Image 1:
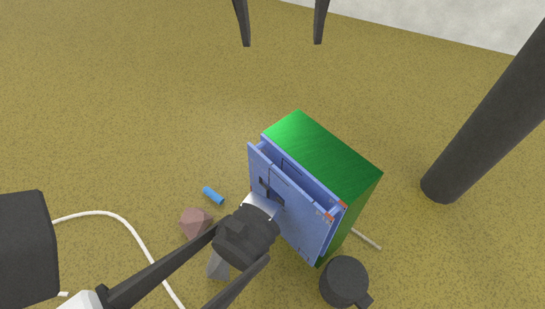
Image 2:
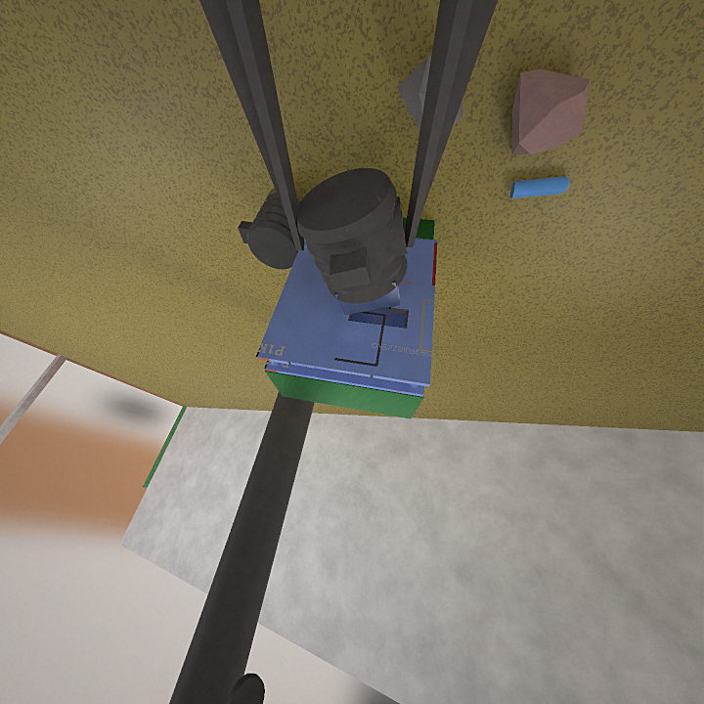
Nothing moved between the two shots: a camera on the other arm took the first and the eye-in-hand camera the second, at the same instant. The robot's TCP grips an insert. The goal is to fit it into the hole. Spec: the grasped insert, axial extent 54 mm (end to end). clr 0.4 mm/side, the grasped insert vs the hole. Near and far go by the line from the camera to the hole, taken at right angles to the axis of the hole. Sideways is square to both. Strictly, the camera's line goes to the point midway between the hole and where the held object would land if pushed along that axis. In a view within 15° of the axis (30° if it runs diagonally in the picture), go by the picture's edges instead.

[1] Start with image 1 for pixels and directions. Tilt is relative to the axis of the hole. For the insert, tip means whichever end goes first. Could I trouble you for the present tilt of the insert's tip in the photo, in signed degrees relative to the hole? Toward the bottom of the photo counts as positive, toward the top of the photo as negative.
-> -14°

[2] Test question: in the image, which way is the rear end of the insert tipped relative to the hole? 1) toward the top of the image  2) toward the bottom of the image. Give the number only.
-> 2

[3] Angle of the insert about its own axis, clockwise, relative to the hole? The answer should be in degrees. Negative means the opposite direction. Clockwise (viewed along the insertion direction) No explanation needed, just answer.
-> -10

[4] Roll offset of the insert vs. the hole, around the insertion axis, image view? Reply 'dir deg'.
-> ccw 10

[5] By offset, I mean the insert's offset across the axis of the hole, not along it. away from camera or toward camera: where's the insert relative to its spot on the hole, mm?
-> toward camera, 2 mm

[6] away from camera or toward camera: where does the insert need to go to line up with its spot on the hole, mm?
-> away from camera, 2 mm

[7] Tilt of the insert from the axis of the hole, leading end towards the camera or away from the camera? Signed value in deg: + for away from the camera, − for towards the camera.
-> 7
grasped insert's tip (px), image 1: [268, 206]
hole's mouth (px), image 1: [271, 196]
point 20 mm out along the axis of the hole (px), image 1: [254, 210]
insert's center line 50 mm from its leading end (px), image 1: [233, 254]
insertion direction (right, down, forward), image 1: [0.74, -0.54, 0.41]
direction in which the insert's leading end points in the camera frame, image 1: [0.53, -0.67, 0.52]
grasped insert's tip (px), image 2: [371, 290]
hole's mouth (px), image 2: [380, 301]
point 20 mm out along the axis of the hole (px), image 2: [383, 276]
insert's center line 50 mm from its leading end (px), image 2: [344, 206]
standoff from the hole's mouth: 8 mm
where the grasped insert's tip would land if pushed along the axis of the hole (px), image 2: [371, 300]
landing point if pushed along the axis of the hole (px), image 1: [275, 201]

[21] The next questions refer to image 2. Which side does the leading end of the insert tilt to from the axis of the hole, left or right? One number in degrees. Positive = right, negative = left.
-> 15

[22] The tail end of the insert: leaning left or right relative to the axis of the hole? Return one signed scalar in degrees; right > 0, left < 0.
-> -15
